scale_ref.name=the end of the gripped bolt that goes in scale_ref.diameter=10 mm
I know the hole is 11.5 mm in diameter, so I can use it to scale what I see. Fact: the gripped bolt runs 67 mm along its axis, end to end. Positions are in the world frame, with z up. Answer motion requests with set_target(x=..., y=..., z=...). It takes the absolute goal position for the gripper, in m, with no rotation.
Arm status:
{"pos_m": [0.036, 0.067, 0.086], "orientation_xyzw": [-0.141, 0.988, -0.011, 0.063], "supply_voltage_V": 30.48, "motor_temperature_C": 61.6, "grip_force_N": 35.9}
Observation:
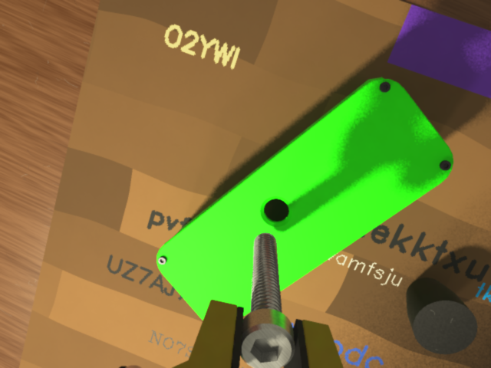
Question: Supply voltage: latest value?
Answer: 30.48 V
